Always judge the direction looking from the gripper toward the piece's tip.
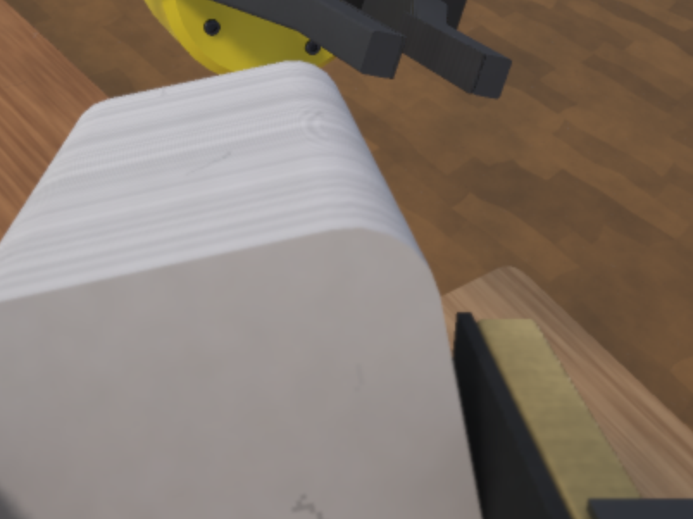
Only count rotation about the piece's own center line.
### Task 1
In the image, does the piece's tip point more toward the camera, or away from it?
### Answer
Away

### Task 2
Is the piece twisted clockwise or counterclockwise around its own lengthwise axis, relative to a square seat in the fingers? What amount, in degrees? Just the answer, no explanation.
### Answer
14° counterclockwise
